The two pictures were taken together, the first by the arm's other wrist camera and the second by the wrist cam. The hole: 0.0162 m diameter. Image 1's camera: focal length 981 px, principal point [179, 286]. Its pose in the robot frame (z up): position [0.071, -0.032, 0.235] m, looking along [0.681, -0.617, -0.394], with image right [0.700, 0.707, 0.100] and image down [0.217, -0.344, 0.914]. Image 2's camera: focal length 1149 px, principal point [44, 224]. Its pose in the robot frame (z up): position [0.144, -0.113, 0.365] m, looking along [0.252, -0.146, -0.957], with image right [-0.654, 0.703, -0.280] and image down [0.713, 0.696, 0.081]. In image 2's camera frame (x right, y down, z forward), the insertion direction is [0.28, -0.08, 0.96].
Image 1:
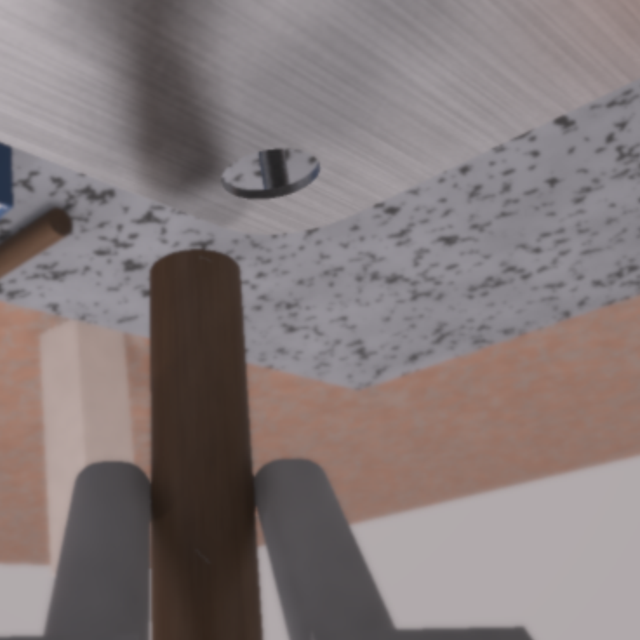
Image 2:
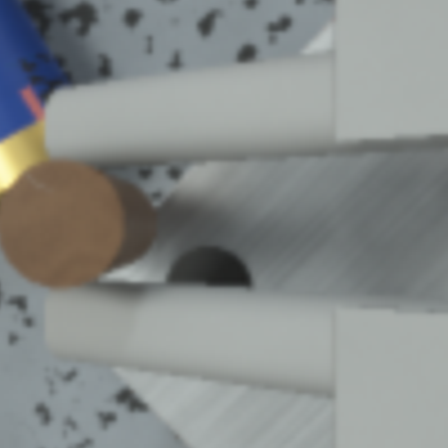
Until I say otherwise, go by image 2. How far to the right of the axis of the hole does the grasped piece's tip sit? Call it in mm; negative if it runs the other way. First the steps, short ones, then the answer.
Tip at [113, 223], hole at [208, 290]
Gap along the axis ≈ 9.4 mm
Pushed straight in, it lands at [124, 219]
Its miss has a component of 85.0 px to the left
Scale that way ≈ 5.39 px/mm
Offset = 85.0 / 5.39 = 15.8 mm
Answer: -15.8
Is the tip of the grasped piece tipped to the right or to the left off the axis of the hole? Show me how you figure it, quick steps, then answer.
Tip at [113, 223]
50 mm back along its center line: [75, 223]
If it were straight, that would be at [30, 253]
The difference has a component of 43.7 px to the right
At about 7.13 px/mm, that's 43.7 / 7.13 = 6.1 mm
Its back end leans asin(6.1 / 50) = 7° that way, so its tip points to the left
Answer: Left
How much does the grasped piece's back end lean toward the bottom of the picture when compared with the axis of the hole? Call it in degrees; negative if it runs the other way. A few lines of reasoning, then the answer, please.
Tip at [113, 223]
50 mm back along its center line: [75, 223]
If it were straight, that would be at [30, 253]
The difference has a component of 30.8 px toward the top of the picture
At about 7.37 px/mm, that's 30.8 / 7.37 = 4.2 mm
Its back end leans asin(4.2 / 50) = 5° that way, so its tip points toward the bottom of the picture
Answer: -5
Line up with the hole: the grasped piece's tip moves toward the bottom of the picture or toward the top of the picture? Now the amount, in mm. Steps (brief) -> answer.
Tip at [113, 223], hole at [208, 290]
Gap along the axis ≈ 9.4 mm
Pushed straight in, it lands at [124, 219]
Its miss has a component of 67.6 px toward the top of the picture
Scale that way ≈ 5.41 px/mm
Offset = 67.6 / 5.41 = 12.5 mm
Answer: 12.5 mm down
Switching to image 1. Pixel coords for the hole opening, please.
[270, 175]
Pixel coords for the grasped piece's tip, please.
[194, 273]
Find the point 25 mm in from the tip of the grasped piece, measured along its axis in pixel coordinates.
[199, 407]
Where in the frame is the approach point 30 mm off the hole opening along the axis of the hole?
[298, 348]
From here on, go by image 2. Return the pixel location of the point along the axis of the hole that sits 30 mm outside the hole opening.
[181, 316]
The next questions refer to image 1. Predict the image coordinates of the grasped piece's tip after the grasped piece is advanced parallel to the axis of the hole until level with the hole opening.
[189, 225]
